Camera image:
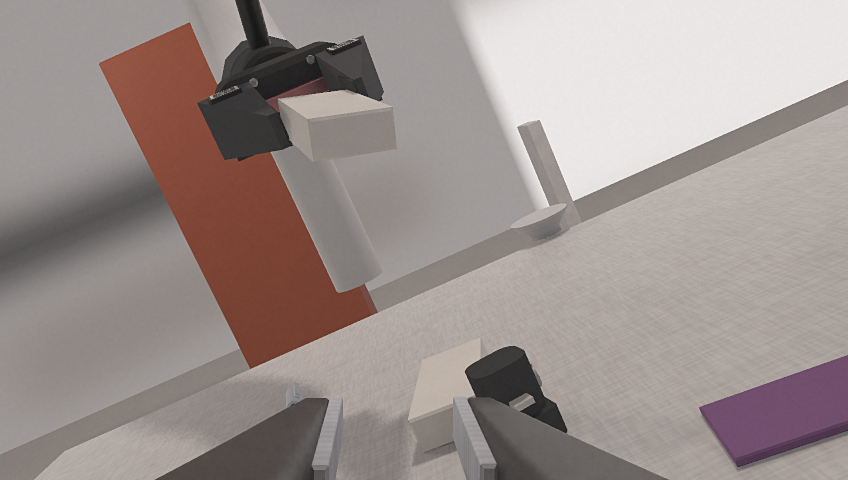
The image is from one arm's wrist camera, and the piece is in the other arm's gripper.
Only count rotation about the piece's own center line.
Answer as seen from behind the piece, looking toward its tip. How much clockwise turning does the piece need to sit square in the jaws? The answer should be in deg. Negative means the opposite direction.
14.7
